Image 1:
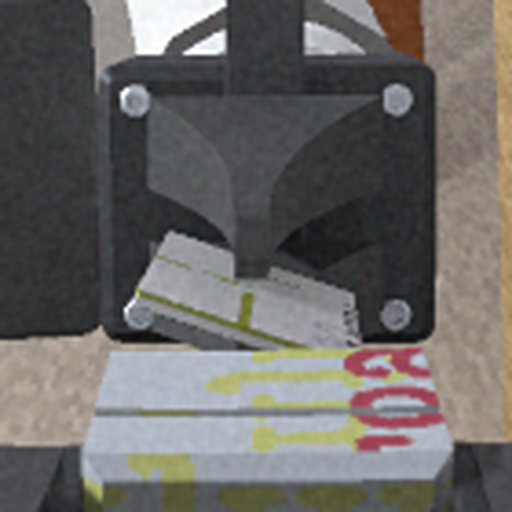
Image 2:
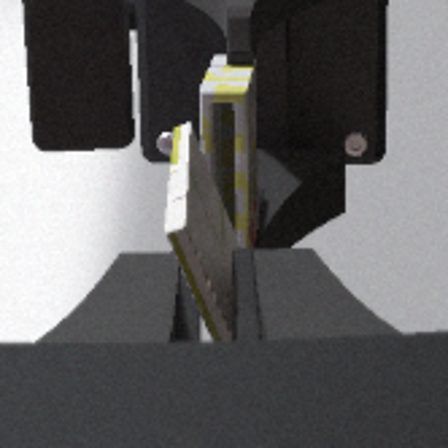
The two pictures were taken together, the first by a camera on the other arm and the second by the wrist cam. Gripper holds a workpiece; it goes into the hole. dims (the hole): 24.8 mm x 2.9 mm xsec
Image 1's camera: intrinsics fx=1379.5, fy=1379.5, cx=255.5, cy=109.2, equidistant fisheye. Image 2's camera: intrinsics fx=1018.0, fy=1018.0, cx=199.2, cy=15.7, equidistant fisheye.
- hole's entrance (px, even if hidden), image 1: [266, 381]
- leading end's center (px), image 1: [247, 335]
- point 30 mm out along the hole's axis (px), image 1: [266, 280]
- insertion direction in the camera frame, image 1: [0.00, 0.19, -0.98]
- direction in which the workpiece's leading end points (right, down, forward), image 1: [-0.04, 0.09, -1.00]
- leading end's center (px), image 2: [216, 208]
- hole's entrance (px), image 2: [224, 189]
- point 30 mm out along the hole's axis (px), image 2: [201, 279]
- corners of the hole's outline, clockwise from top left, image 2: [212, 103], [233, 103], [236, 270], [216, 269]
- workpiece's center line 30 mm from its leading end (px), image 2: [219, 322]
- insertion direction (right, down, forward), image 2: [0.11, -0.18, 0.98]
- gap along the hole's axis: 12 mm
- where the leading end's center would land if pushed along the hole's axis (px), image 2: [224, 176]
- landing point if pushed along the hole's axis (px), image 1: [246, 381]
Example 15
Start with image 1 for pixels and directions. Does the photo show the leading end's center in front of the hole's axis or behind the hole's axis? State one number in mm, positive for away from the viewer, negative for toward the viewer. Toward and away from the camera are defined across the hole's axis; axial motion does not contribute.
0
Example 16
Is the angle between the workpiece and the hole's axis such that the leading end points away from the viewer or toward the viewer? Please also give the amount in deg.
toward, 6 degrees
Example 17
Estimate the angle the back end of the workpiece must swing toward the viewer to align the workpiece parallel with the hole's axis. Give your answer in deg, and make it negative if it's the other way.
+6
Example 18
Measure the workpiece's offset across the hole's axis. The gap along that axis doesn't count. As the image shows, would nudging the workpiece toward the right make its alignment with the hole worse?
No
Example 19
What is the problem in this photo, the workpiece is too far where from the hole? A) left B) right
A
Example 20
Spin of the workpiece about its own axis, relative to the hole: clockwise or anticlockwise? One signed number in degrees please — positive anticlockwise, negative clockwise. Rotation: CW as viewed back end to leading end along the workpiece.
+19
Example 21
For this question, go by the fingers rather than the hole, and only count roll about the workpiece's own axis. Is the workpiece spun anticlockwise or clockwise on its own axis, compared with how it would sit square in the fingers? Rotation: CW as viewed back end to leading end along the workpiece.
anticlockwise
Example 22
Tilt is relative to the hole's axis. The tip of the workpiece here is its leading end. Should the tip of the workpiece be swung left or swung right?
It should be swung right.
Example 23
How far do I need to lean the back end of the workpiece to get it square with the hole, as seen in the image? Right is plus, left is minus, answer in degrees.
-2°
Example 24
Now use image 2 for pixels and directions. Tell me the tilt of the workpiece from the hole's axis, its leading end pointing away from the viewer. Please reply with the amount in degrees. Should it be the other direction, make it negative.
0
